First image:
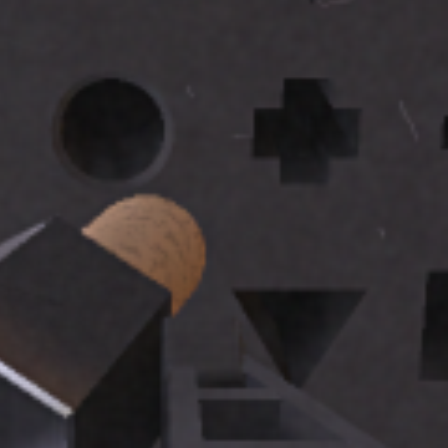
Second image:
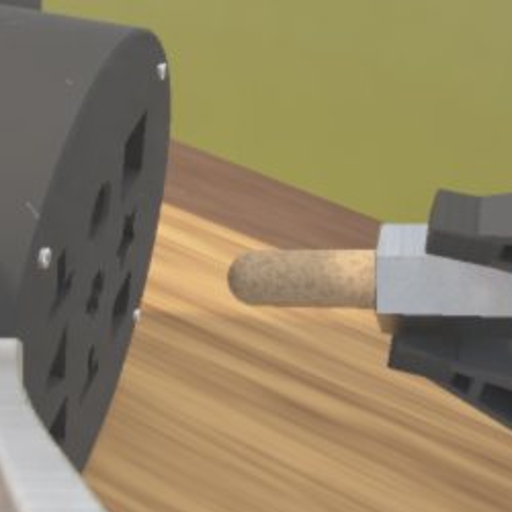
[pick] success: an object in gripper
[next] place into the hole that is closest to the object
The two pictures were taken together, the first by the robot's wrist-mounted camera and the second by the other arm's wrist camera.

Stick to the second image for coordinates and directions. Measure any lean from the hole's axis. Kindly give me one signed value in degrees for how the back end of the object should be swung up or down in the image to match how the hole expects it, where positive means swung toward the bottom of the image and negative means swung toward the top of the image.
+13°

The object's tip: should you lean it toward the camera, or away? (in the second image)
toward

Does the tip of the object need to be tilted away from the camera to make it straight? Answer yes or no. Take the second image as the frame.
no

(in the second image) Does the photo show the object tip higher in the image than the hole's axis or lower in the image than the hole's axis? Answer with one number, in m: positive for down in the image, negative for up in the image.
0.0091

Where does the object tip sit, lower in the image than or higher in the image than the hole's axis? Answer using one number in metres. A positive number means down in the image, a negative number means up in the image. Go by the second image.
0.0091
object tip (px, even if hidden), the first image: (161, 239)
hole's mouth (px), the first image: (112, 132)
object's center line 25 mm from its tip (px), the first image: (102, 301)
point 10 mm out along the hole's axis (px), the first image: (110, 147)
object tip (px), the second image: (228, 277)
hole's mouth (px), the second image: (100, 214)
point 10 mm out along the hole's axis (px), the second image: (134, 221)
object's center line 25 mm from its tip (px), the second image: (324, 279)
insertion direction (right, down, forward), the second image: [-0.92, -0.23, 0.31]
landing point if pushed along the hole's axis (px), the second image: (93, 245)
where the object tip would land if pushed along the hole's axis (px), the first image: (159, 166)
